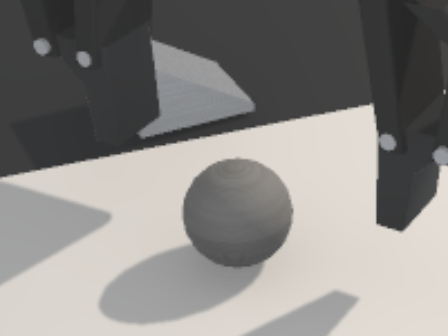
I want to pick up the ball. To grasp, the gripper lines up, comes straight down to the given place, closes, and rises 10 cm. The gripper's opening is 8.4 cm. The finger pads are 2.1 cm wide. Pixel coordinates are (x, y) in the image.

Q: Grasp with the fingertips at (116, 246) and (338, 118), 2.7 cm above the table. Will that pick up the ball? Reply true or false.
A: false
